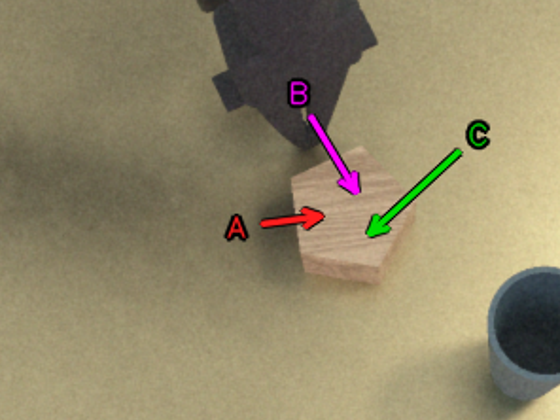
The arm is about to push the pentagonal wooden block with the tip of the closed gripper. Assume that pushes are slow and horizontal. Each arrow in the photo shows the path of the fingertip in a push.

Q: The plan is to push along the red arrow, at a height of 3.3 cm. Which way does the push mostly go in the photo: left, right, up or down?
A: right

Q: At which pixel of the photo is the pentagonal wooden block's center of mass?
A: (350, 219)

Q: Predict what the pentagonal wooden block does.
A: It slides along with almost no turn.
